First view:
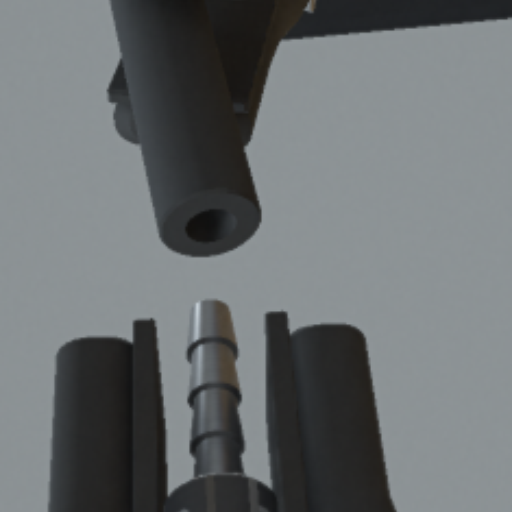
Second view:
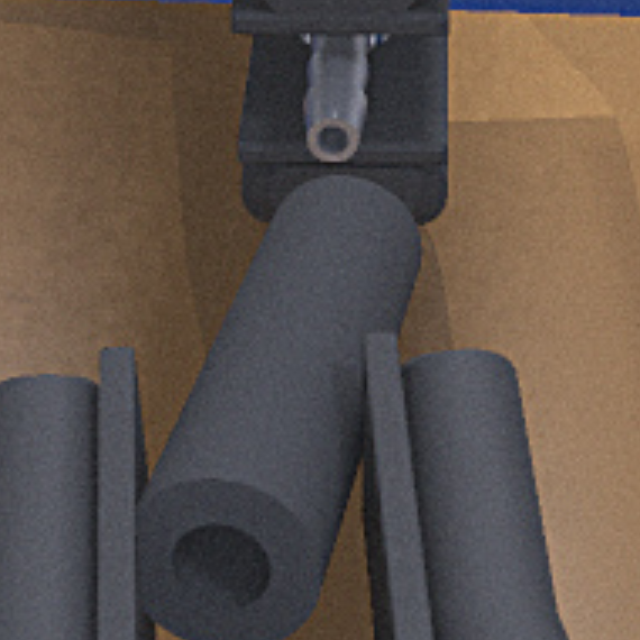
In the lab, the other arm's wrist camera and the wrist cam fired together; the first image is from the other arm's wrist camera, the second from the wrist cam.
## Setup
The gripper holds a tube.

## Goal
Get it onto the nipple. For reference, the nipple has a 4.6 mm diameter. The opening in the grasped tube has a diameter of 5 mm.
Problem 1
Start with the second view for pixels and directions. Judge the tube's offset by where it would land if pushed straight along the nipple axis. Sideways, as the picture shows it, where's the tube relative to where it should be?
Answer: Too far right

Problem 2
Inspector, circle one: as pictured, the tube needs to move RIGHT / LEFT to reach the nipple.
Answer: Left

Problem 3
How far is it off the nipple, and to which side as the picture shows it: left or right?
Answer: 1.4 mm to the right

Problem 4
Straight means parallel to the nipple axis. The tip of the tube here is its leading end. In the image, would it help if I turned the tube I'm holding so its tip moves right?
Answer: No

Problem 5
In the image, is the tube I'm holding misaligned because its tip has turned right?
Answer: Yes

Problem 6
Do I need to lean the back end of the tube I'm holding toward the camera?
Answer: No.

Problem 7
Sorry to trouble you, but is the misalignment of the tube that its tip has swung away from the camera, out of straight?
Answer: Yes

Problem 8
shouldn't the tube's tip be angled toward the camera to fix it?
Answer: yes
